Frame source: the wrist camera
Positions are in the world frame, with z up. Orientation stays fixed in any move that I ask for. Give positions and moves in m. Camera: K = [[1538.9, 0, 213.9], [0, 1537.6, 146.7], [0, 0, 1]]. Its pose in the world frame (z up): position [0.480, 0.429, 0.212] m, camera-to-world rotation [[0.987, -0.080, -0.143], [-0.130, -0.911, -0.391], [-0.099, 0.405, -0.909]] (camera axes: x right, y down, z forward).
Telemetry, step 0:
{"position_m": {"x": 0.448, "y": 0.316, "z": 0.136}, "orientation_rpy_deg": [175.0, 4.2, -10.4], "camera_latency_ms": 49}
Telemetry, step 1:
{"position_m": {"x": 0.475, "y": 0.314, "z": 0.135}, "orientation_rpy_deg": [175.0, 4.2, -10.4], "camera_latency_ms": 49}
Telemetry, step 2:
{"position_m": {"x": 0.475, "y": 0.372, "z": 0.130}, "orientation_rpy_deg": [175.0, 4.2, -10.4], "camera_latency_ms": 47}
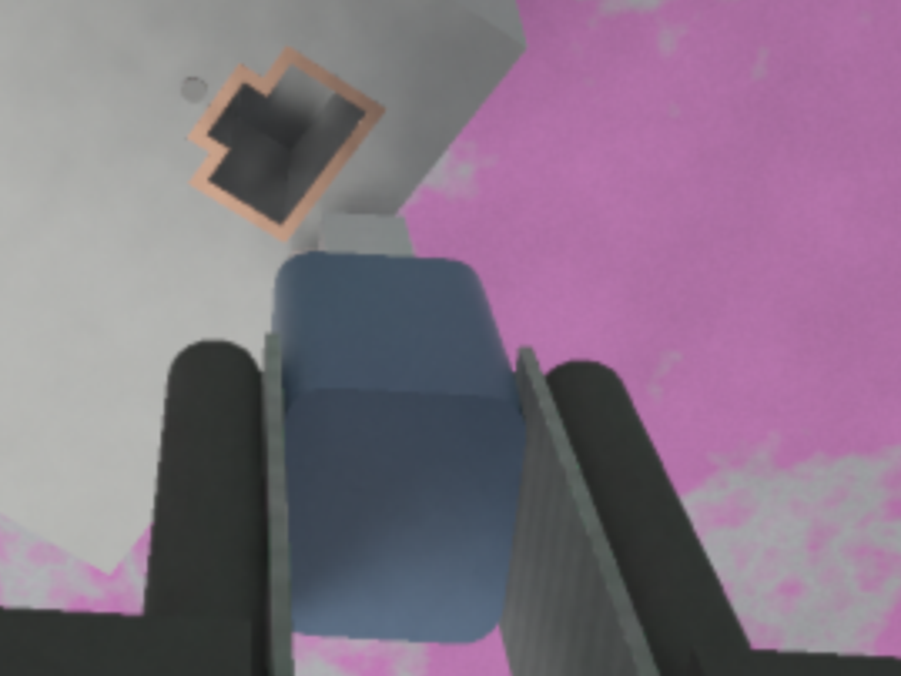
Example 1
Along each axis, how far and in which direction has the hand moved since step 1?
{"x": 0.000, "y": 0.058, "z": -0.005}
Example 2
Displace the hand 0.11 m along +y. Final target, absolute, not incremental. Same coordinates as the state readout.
{"x": 0.475, "y": 0.482, "z": 0.130}
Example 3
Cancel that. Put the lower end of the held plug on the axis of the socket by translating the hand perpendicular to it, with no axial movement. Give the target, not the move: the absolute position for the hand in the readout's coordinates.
{"x": 0.471, "y": 0.384, "z": 0.130}
